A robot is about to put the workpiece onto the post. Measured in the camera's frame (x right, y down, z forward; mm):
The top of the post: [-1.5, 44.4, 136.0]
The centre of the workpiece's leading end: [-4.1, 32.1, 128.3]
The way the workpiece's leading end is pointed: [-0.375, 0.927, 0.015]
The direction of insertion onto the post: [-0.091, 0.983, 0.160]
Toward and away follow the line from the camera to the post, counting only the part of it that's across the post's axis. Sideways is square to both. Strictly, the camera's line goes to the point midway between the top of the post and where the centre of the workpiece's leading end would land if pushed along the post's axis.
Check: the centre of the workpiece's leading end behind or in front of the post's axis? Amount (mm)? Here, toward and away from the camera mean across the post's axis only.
5.7 mm in front
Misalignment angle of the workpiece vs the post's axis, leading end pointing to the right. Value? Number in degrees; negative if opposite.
-17
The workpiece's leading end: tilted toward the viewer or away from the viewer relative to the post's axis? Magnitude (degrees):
8 degrees toward
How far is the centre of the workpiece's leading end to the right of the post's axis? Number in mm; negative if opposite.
-3.7
